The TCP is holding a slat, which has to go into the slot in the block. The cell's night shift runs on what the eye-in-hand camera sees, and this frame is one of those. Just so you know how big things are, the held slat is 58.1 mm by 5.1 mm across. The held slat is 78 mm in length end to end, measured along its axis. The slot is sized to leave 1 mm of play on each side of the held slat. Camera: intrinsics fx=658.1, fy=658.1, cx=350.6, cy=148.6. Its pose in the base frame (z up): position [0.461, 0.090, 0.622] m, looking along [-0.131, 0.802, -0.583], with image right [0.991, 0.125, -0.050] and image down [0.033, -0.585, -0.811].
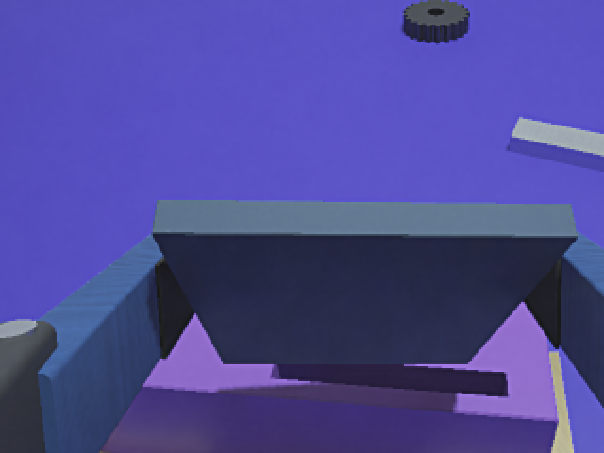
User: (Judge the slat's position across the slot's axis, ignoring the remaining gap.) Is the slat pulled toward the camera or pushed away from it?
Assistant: pulled
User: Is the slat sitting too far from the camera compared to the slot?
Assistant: No
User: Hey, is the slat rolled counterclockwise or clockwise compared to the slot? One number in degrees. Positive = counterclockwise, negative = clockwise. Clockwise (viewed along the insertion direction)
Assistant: 8
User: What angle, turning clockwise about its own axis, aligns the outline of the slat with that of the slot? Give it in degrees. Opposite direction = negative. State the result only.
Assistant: 8
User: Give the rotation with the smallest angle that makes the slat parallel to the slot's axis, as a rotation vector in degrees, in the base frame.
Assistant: [-23, -8, 0]
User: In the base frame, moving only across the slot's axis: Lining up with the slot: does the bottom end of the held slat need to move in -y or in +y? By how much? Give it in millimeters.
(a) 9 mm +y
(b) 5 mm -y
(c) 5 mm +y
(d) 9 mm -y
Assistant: c
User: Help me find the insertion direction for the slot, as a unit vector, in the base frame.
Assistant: [0.00, 0.00, -1.00]
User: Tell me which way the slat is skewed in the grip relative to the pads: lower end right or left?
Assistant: left
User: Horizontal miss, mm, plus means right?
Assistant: -10 mm
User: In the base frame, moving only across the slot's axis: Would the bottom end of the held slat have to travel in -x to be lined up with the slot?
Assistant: no
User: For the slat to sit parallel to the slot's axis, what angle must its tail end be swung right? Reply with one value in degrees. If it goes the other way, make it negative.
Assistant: -4
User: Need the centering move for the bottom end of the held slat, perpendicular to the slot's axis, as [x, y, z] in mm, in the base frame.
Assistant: [9.2, 4.6, 0.0]
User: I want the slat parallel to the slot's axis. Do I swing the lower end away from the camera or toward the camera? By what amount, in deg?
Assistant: toward, 24°
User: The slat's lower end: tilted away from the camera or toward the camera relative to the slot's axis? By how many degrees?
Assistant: away, 24°
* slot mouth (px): [387, 375]
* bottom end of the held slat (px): [346, 353]
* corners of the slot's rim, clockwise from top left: [275, 355], [506, 372], [508, 397], [269, 378]
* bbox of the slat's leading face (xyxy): [223, 342, 467, 364]
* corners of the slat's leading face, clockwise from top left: [225, 342], [465, 342], [467, 364], [223, 364]
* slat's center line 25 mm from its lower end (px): [350, 324]
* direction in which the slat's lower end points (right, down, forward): [-0.04, 0.51, 0.86]
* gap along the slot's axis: 14 mm
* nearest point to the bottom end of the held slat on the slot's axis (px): [386, 340]
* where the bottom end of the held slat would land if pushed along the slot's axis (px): [349, 388]
